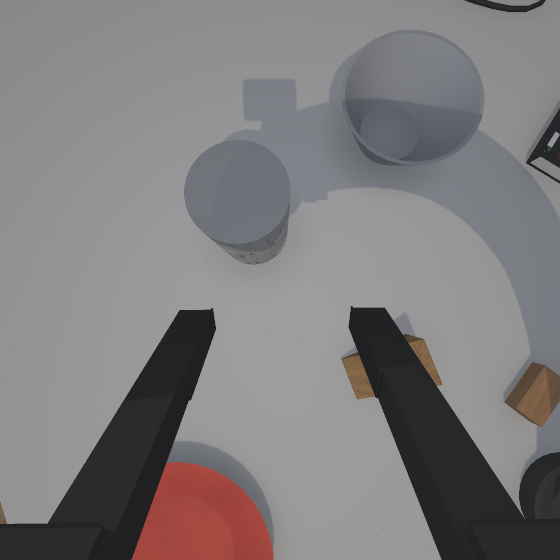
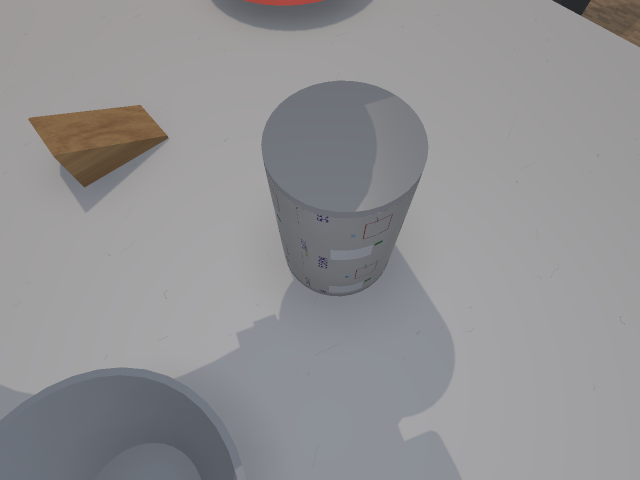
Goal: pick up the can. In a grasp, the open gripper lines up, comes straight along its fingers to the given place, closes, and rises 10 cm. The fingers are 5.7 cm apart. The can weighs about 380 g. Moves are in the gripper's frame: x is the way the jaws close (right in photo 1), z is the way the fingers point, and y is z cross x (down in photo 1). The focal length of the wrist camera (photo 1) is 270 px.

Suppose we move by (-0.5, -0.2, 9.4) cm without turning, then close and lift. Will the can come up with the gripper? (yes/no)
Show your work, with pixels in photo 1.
Open fingertips: (235, 244) and (313, 242)
Their height above the table: 9.7 cm
Way in: a finger hits the can at (231, 243).
Answer: no

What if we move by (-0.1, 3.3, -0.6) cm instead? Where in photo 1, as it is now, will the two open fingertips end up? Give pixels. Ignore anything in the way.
(217, 387) and (342, 386)

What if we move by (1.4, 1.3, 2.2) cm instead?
(254, 314) and (364, 312)

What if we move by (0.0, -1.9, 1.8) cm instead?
(218, 259) and (344, 258)

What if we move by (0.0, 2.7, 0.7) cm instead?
(224, 355) and (340, 354)
